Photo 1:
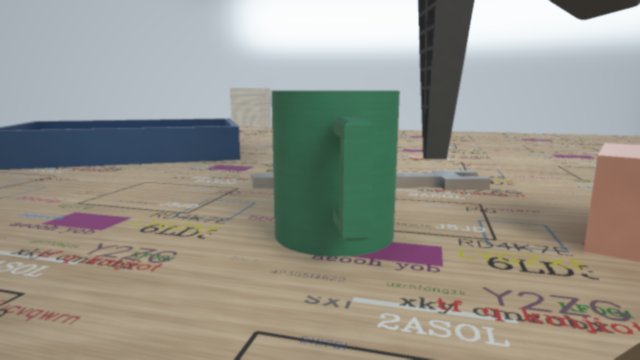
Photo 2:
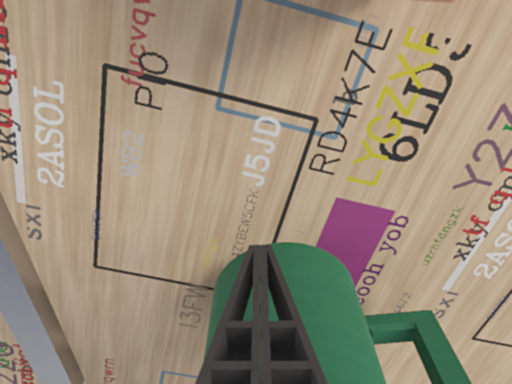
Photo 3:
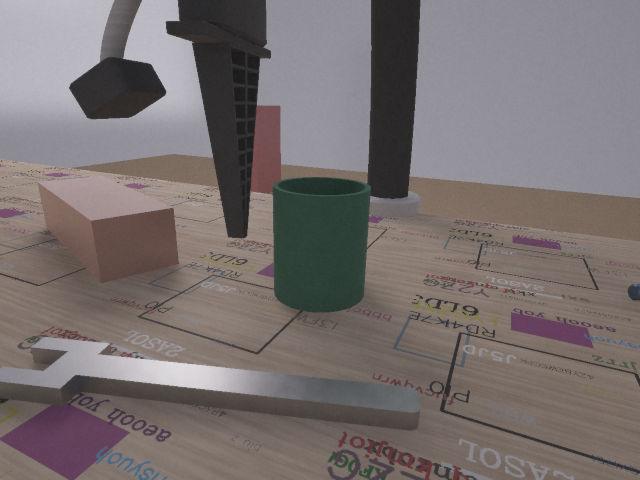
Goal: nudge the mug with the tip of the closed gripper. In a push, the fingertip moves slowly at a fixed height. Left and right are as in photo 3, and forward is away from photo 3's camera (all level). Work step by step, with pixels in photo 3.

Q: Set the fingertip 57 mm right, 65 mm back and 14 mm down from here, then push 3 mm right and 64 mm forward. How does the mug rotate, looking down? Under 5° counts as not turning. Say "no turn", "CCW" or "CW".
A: Center of mass: (320, 244)
Path: (314, 295) to (319, 256)
The line of the push goes through the center of mass.
That leaves almost no lever to turn it.
Answer: no turn
